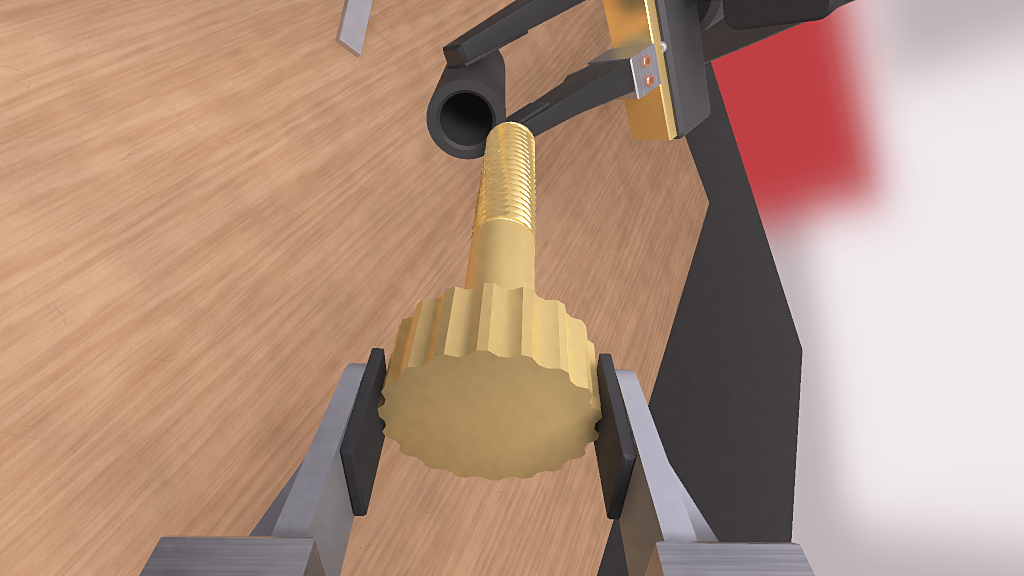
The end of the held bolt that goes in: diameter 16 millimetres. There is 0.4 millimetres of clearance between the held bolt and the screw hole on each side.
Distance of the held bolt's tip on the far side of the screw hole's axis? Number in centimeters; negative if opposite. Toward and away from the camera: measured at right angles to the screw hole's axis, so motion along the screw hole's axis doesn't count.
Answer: 0.49

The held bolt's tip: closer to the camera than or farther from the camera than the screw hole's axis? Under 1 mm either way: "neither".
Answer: Farther

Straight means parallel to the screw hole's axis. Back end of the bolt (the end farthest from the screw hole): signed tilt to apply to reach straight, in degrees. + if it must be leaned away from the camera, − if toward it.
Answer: -8°

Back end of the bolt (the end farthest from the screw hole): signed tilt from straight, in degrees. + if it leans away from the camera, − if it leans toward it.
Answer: 8°

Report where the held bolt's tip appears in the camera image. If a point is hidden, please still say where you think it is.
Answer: [510, 144]

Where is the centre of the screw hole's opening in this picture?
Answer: [466, 121]

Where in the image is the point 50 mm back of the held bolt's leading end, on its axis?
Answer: [503, 237]

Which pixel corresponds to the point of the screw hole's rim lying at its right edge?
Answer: [492, 123]

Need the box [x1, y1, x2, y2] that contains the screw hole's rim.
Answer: [439, 93, 492, 147]

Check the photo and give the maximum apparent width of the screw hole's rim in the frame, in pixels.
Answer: 54 px

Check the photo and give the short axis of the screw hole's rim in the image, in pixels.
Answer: 52 px

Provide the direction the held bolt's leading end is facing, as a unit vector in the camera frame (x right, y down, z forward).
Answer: [0.03, -0.67, 0.74]

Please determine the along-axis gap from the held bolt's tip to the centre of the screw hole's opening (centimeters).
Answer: 0.34 cm

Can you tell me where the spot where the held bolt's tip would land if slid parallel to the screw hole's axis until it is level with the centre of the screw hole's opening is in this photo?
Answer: [510, 140]
